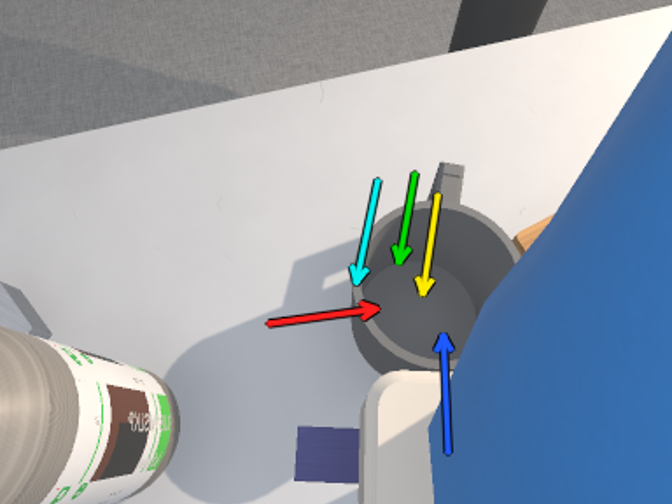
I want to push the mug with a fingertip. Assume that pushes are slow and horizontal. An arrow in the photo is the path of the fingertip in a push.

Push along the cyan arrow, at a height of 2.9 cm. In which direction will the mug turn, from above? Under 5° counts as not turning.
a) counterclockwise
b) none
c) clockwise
a
